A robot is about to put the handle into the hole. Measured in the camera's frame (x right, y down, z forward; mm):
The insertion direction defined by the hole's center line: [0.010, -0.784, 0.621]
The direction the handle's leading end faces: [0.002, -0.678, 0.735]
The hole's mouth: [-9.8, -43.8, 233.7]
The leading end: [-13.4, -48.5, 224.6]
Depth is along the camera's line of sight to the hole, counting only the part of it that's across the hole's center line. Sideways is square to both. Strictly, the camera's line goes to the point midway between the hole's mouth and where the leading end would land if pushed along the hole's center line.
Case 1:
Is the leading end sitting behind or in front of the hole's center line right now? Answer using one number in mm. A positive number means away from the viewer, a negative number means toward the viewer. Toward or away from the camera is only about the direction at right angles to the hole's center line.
-10

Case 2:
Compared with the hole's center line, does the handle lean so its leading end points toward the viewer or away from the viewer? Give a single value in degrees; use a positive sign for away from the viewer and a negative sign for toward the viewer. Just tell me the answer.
9

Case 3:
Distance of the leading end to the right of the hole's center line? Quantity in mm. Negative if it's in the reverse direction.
-4
